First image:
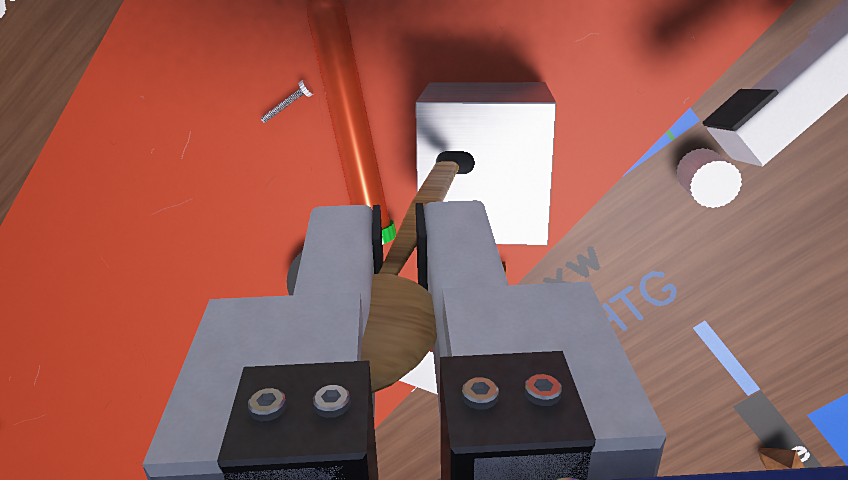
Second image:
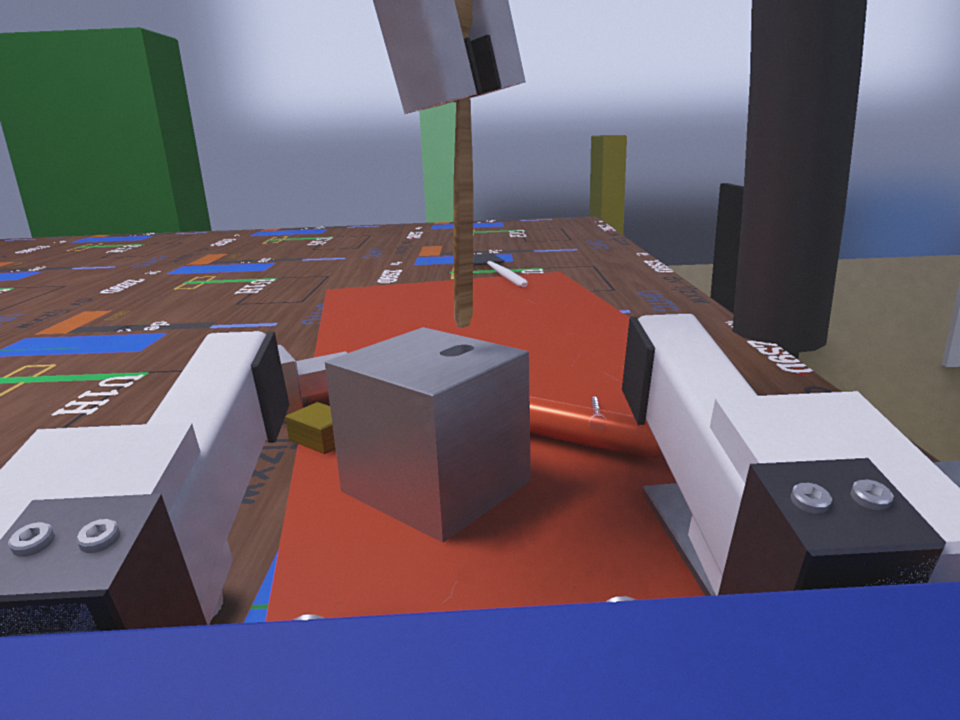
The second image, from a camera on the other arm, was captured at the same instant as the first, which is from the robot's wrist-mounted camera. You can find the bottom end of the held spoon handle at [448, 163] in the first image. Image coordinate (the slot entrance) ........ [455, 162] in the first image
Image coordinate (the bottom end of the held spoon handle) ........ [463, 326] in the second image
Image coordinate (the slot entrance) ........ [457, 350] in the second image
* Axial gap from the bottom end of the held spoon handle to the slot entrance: 8 mm

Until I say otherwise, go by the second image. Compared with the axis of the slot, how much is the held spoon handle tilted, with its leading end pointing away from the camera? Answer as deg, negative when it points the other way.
-3
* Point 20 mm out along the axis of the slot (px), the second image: [454, 293]
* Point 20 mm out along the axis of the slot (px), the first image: [451, 178]

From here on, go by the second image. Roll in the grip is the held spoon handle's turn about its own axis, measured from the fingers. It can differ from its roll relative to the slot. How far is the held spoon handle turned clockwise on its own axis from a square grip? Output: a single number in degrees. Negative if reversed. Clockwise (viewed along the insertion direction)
1
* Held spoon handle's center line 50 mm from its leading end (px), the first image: [422, 211]
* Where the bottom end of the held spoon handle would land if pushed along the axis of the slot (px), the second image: [464, 349]
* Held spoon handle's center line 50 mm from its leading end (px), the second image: [463, 173]
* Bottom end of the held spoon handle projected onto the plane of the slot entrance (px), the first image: [449, 157]
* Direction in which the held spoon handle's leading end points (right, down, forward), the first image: [0.17, -0.36, 0.92]
